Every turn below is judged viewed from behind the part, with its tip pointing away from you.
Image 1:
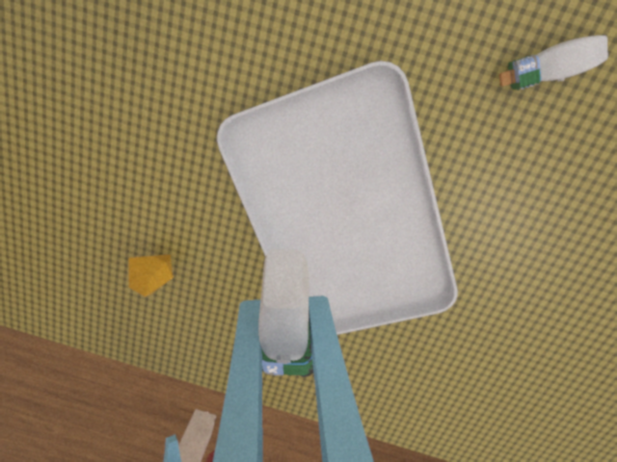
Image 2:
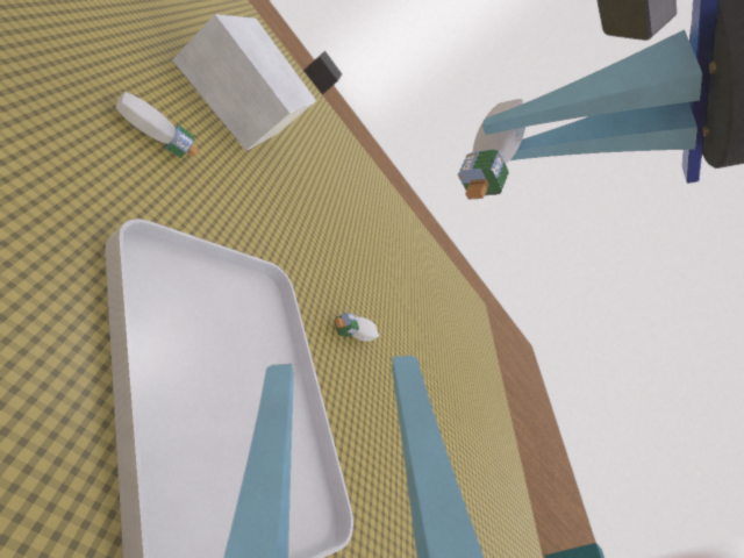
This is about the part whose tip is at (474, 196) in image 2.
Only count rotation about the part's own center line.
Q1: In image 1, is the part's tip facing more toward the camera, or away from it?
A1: away
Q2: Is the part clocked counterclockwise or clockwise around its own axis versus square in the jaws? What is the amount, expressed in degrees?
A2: clockwise, 6°
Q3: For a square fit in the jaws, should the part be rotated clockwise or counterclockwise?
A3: counterclockwise
